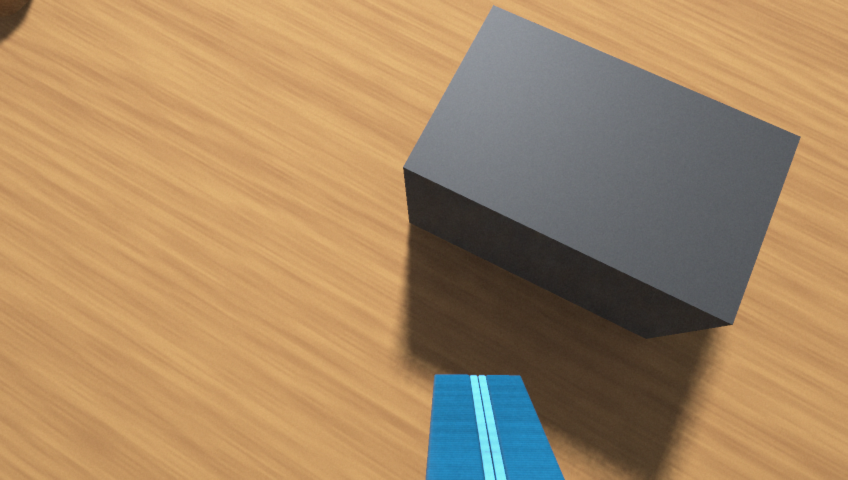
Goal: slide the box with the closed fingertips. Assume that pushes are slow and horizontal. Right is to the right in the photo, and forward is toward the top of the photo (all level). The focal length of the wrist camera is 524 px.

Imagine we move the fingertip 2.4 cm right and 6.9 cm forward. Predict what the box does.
It slides, and turns clockwise by about 25° (seen from above).

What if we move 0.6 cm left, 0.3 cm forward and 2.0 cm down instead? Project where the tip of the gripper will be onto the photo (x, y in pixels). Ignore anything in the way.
(440, 391)

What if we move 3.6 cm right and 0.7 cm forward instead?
(655, 378)
